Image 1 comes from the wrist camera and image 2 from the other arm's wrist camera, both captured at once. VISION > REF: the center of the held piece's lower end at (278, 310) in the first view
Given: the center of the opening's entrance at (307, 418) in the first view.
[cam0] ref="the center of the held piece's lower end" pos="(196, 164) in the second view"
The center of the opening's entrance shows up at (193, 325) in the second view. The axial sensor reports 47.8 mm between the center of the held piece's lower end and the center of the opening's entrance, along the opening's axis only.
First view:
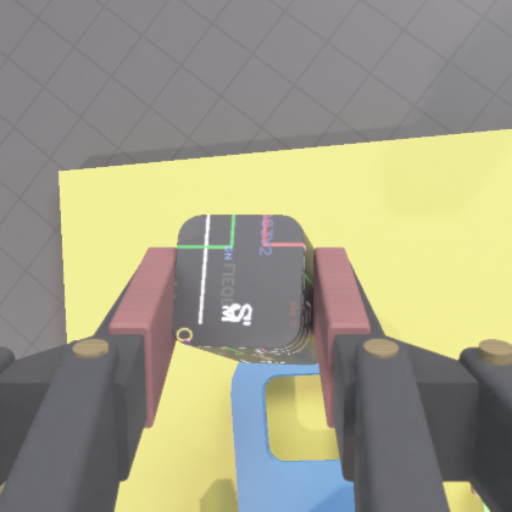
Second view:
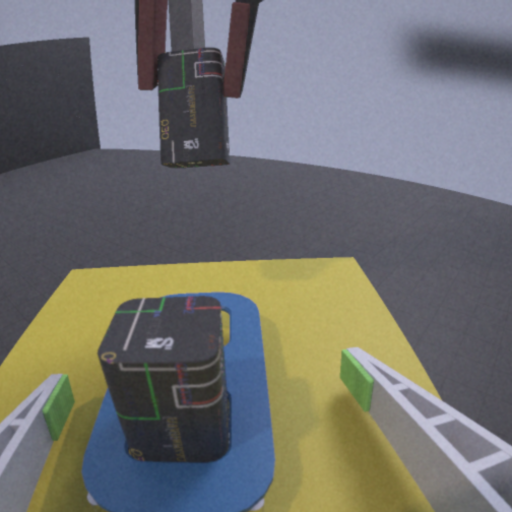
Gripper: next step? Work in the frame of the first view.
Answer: Tilt the held piece's back end 15° down in the image, pivoting on its tip. Turn it 5° counterclockwise, as seen from its back end. Move the held piece 0.0009 m right and 0.0376 m down in the image. Then slide it straight in.
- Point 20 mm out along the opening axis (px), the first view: (298, 440)
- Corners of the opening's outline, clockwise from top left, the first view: (262, 377), (345, 374), (352, 461), (269, 463)
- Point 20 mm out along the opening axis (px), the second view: (187, 273)
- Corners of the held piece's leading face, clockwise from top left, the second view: (158, 164), (224, 159), (231, 164), (173, 168)
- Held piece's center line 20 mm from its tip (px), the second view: (194, 113)
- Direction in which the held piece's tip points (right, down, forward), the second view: [0.05, 0.97, 0.23]
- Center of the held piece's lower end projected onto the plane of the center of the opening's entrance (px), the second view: (205, 276)
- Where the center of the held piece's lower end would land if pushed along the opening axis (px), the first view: (303, 289)
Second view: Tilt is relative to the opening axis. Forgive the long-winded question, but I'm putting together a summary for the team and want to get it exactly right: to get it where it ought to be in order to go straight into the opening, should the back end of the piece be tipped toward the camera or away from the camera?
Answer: Toward
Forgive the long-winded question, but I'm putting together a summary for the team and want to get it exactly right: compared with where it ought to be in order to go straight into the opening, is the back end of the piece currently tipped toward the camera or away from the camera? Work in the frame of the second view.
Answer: Away
